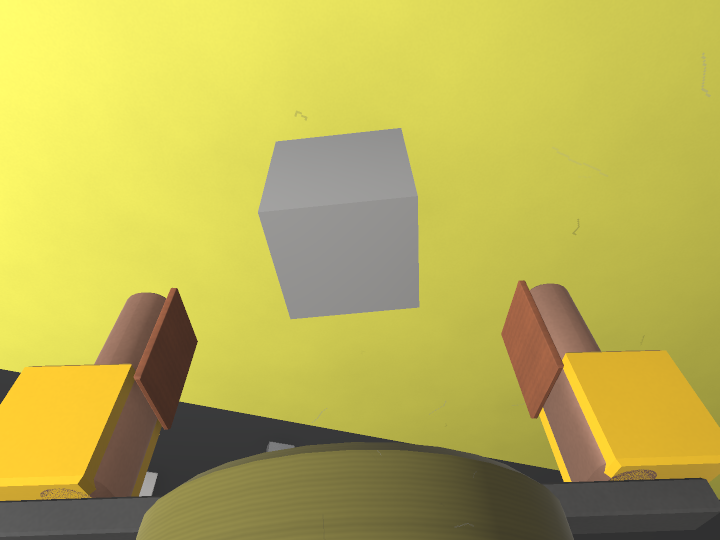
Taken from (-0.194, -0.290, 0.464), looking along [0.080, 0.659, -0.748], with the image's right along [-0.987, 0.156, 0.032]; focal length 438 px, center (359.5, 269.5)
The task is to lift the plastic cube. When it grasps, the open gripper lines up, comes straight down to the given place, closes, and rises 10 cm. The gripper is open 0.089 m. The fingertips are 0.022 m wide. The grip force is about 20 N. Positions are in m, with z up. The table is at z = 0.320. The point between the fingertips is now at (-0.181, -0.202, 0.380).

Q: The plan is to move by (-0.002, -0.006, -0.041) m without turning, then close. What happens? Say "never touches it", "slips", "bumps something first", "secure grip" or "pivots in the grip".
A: secure grip

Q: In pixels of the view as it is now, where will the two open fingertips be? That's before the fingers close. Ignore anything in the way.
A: (219, 212) and (481, 207)
